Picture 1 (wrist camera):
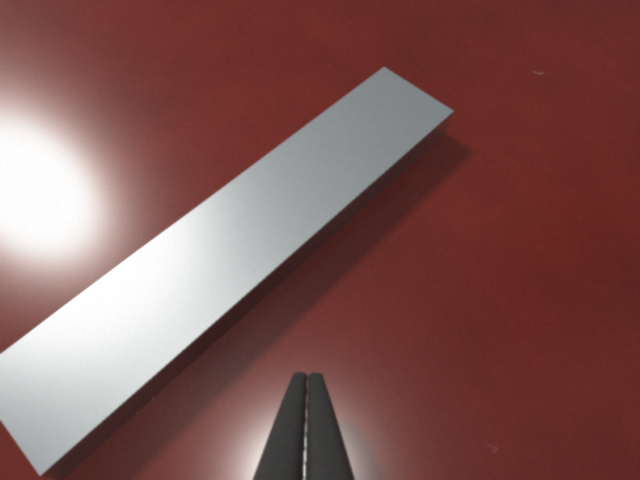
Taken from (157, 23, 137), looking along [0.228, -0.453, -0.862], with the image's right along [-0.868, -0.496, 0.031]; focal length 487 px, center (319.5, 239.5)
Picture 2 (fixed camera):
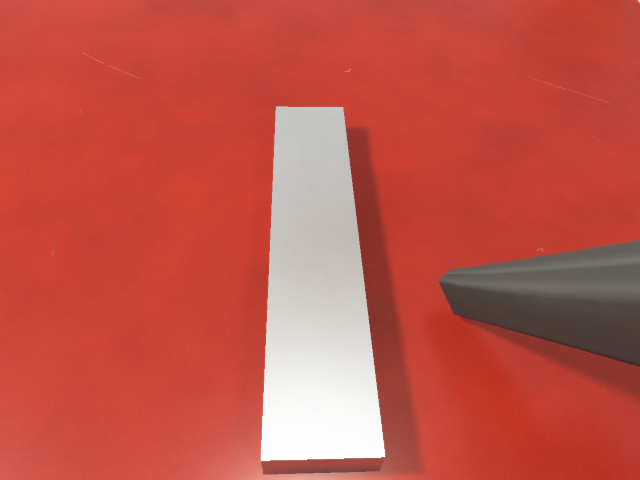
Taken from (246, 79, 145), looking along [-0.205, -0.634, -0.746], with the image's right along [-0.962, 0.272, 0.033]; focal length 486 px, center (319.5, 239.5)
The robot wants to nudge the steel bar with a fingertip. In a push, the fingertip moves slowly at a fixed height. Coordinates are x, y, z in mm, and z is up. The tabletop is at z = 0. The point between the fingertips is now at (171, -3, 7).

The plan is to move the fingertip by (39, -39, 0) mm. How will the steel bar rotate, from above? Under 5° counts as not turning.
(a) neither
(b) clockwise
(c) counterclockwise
a

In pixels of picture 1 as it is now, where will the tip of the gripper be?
(262, 220)
